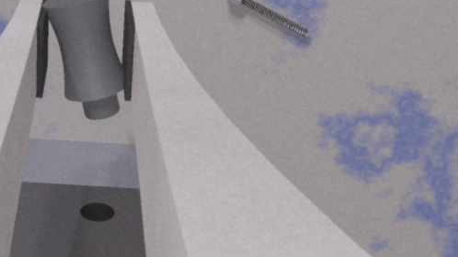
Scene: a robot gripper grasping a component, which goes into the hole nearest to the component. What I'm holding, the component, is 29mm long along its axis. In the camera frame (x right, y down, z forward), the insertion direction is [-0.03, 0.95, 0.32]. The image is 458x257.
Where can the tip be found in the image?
(102, 112)

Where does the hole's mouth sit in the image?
(97, 211)

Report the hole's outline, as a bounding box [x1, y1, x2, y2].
[80, 202, 114, 221]

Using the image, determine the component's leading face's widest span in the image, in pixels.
34 px

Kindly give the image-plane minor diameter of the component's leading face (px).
13 px

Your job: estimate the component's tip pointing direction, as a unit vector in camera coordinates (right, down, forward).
[0.22, 0.94, 0.26]

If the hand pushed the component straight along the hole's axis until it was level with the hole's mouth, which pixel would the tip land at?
(97, 222)

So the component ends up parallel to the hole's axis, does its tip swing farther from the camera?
yes

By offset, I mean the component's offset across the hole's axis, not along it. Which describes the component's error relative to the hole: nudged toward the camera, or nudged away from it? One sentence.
It's nudged toward the camera.

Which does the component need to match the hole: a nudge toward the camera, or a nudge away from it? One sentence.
It needs a nudge away from the camera.

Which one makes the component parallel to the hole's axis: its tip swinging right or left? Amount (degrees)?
left, 15 degrees

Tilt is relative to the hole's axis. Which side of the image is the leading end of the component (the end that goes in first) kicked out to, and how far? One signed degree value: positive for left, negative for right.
-15°
